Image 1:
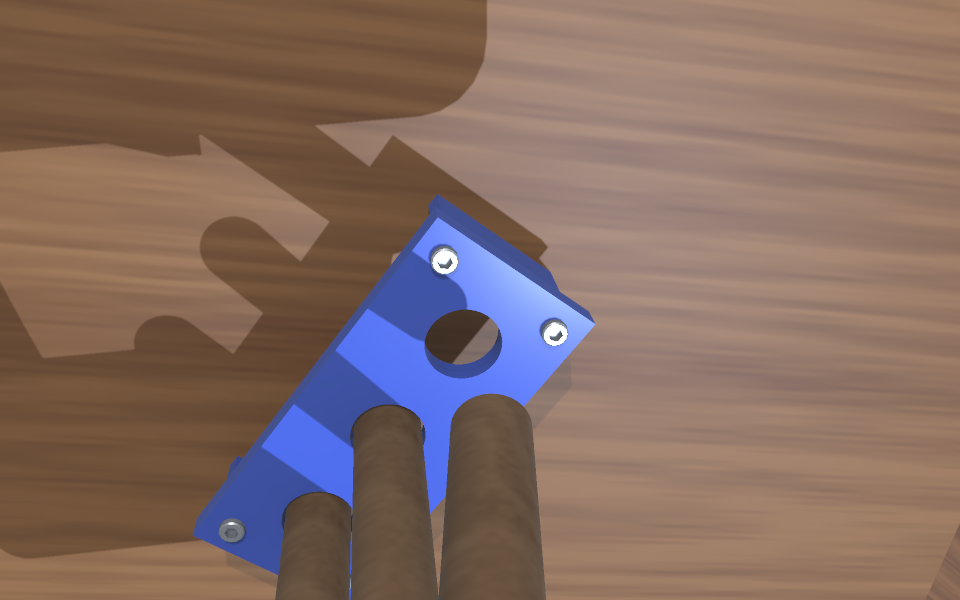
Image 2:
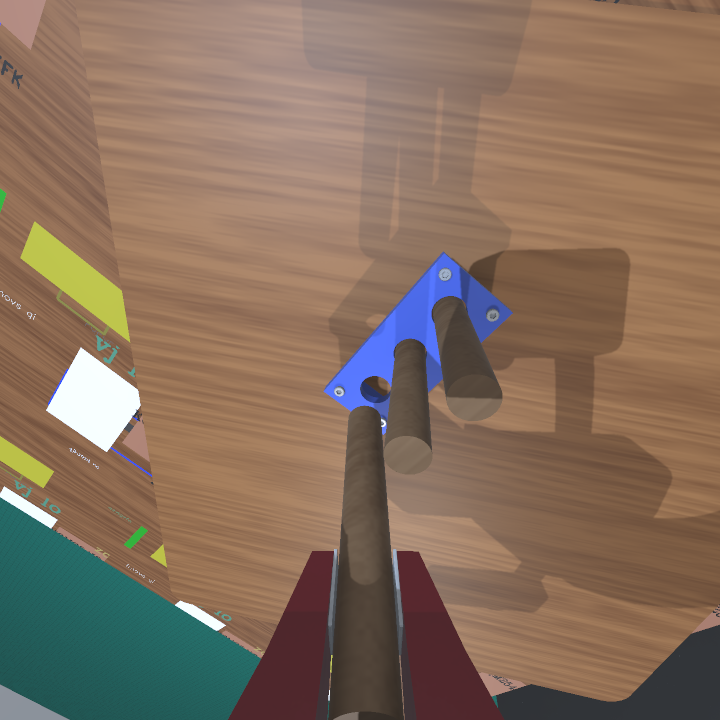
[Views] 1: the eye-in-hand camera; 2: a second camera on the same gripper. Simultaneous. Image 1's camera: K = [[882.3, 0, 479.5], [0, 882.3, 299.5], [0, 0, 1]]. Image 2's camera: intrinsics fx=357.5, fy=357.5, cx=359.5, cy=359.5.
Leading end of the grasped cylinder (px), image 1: x=491, y=428
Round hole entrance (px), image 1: x=463, y=344
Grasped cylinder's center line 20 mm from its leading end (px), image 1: x=491, y=510
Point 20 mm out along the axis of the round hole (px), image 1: x=475, y=403
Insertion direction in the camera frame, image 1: [-0.12, -0.43, 0.90]
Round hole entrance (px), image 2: x=375, y=389
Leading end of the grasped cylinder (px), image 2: x=364, y=419
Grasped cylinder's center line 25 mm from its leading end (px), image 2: x=364, y=463
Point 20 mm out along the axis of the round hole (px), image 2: x=370, y=414
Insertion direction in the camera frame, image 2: [0.14, -0.42, 0.90]
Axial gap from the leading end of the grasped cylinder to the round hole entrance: 25.8 mm
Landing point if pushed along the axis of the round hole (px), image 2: x=371, y=387
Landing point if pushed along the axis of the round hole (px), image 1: x=473, y=349
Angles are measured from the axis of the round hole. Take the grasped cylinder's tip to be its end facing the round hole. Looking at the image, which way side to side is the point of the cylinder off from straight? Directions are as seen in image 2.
Left
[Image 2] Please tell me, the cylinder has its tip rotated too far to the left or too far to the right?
Too far to the left.
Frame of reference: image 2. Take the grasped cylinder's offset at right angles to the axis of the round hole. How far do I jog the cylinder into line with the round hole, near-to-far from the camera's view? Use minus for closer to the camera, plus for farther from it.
+0.9 mm
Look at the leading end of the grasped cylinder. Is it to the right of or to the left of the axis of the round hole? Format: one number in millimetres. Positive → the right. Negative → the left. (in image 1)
1.6
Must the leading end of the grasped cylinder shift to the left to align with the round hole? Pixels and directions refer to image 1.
Yes
